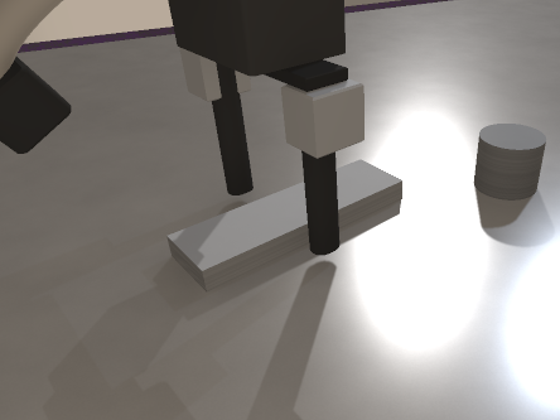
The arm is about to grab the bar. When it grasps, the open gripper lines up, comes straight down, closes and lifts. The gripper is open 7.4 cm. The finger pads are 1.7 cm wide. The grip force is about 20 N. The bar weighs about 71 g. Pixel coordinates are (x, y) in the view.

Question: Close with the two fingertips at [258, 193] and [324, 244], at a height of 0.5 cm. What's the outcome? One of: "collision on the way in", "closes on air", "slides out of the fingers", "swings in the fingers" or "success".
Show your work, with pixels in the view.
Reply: Way in: clear.
The fingers overlap it by 0.9 cm from their tips.
Width at the pads: 4.1 cm
Once gripped, the pads press on it head-on.
Weight: about 71 g
Center of mass: [295, 215], 0.2 cm horizontally from the middle of where it's gripped
The pads can hold that.
Answer: success
